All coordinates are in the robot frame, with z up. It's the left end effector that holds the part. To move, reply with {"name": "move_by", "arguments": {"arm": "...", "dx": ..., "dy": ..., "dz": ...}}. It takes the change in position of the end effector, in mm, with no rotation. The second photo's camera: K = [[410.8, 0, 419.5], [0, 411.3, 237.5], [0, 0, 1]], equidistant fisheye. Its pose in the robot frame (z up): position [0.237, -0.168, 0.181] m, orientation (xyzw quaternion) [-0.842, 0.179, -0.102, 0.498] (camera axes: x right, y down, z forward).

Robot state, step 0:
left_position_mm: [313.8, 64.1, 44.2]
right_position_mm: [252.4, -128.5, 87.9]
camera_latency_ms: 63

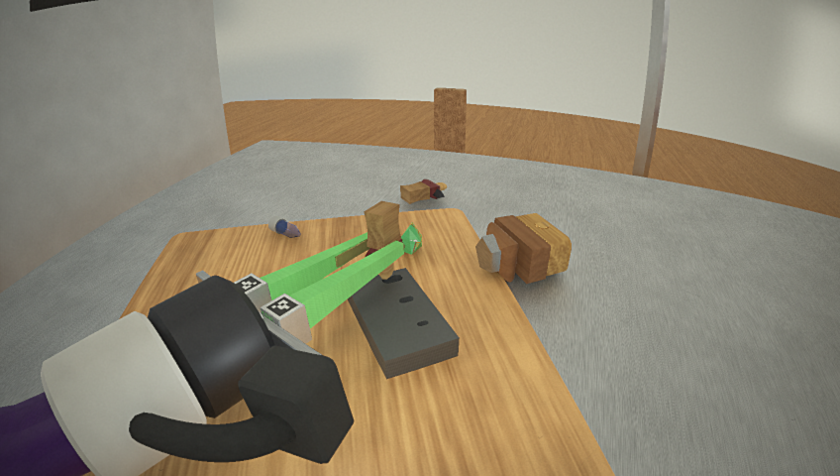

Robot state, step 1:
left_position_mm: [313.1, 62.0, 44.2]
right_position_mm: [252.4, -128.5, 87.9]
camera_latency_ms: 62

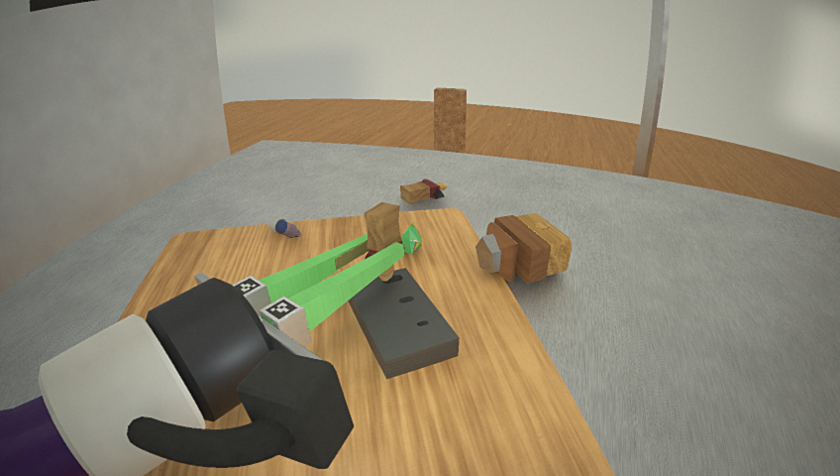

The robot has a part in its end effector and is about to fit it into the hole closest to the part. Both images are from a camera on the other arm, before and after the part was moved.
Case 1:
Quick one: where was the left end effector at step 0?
[313.8, 64.1, 44.2]

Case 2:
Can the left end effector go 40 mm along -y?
{"name": "move_by", "arguments": {"arm": "left", "dx": 0.0, "dy": -40.0, "dz": 0.0}}
